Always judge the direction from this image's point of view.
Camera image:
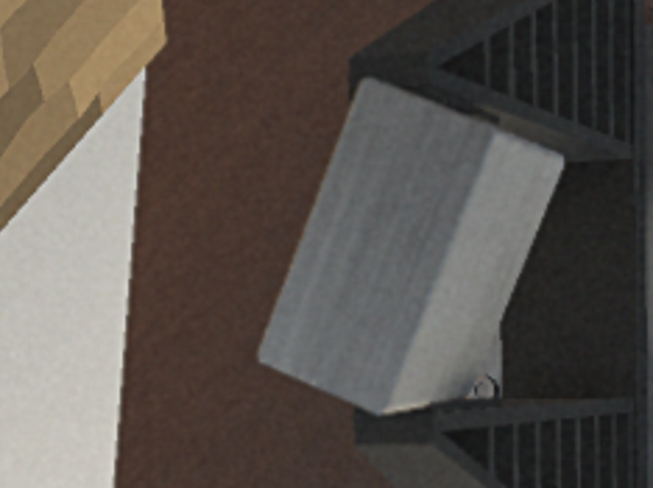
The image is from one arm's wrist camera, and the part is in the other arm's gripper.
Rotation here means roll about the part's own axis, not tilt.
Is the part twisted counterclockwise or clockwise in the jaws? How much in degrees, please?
24 degrees clockwise
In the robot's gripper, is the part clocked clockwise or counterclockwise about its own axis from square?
Clockwise
